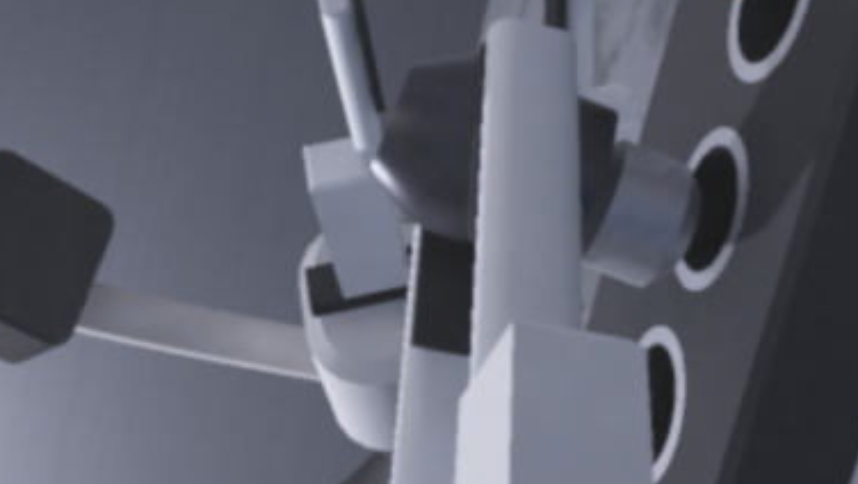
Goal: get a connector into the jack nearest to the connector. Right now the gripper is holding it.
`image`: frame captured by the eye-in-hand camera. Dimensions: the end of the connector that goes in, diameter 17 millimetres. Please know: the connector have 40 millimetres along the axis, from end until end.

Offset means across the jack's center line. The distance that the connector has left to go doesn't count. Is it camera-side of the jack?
Yes.
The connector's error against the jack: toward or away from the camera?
Toward
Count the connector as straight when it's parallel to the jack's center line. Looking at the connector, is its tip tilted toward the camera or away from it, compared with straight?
toward
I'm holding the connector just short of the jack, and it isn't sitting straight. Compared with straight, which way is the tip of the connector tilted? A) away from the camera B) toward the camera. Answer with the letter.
B
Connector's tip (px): [680, 232]
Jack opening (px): [707, 208]
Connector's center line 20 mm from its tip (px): [538, 175]
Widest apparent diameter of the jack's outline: 131 px
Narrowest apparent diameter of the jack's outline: 54 px
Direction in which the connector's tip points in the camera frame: [0.92, 0.37, 0.10]
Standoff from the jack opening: 4.1 mm
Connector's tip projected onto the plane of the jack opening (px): [709, 238]
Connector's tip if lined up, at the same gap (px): [679, 202]
